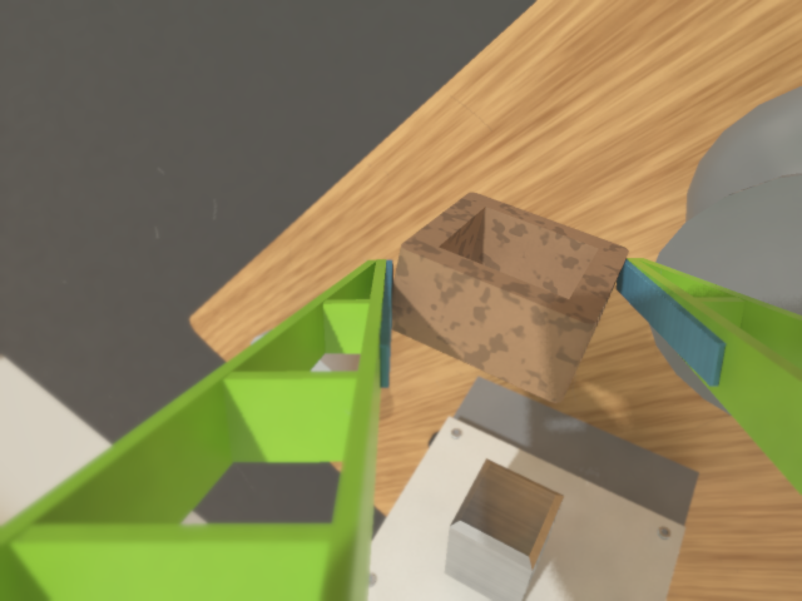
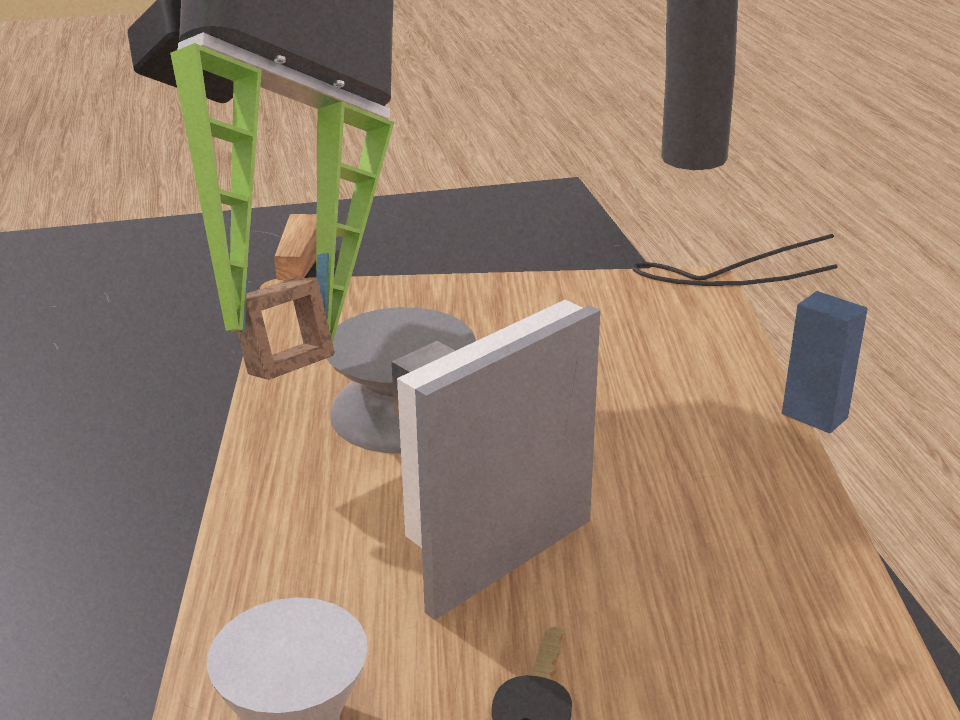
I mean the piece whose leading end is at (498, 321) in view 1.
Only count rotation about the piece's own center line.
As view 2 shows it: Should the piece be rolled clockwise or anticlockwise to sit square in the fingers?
Clockwise

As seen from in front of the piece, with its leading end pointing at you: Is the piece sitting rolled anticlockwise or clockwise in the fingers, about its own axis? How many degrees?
27° anticlockwise
